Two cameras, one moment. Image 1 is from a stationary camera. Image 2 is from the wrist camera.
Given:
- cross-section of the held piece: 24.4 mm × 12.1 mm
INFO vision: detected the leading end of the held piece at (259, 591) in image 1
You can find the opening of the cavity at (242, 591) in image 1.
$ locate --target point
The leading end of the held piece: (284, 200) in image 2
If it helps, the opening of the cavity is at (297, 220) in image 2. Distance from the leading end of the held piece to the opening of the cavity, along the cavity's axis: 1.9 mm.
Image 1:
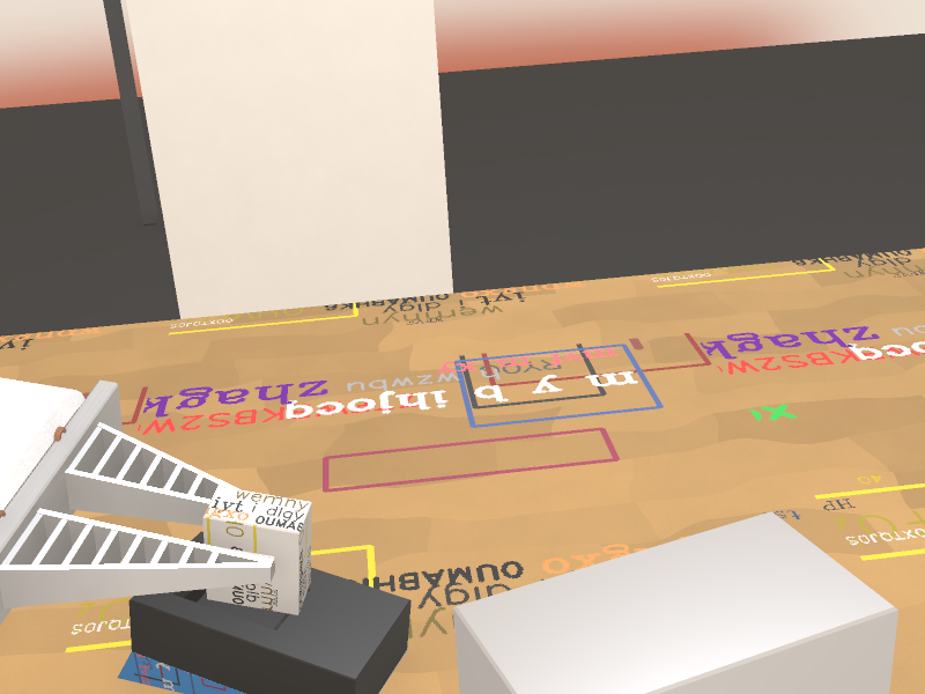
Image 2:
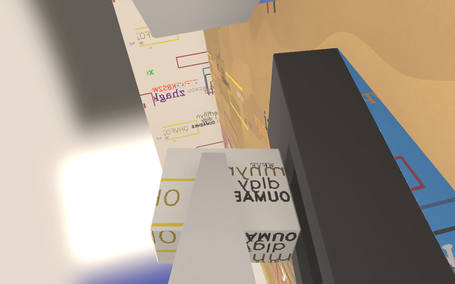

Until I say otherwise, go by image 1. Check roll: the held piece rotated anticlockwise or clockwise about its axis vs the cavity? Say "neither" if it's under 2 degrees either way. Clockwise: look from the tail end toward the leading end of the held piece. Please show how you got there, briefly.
Across its leading end, its midline runs from (214, 583) to (304, 599)
Matched to the cavity, that would run from (219, 576) to (300, 607)
So it's rolled about 13° anticlockwise
So: anticlockwise
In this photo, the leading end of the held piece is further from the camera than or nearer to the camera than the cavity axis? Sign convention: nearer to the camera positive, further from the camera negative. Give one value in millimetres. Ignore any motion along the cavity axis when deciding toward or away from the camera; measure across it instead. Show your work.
Image 1: leading end at (259, 591), cavity at (242, 591)
Image 2: leading end at (284, 200), cavity at (297, 220)
Let g be the gap along the axis, d the offset away from image 1's camera, and s the offset to the right in image 1
s ≈ 4.4 mm
In image 1 it looks -0.2 mm out along the axis: 0.77 g + 0.63 d - 0.01 s = -0.2
In image 2 it looks -4.8 mm across the axis (down is positive): 0.78 d - 0.62 s = -4.8
Solving: g = 2.0 mm, d = -2.7 mm
So: +2.7
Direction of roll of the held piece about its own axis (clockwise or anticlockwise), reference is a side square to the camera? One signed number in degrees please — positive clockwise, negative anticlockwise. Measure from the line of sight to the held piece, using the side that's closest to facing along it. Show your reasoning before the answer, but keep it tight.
Across its leading end, its midline runs from (214, 583) to (304, 599)
Square to the camera, that would run from (212, 594) to (306, 589)
So it's rolled about 18° clockwise
So: +18
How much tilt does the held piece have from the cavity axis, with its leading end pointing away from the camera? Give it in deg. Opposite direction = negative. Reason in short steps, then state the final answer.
If it were straight, the held piece would be seen about 51° from end-on
It's seen about 44° from end-on
Its tail end leans 51 - 44 = 7° nearer to the camera, so its leading end points further from the camera
So: +7
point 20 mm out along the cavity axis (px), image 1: (242, 530)
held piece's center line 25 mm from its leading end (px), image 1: (258, 520)
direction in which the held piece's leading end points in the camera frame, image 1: [-0.08, 0.83, 0.55]
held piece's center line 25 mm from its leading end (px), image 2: (179, 200)
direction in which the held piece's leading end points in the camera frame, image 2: [1.00, 0.01, 0.05]
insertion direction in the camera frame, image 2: [1.00, -0.09, -0.01]
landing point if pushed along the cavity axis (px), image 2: (292, 200)
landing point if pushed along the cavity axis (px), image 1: (259, 597)
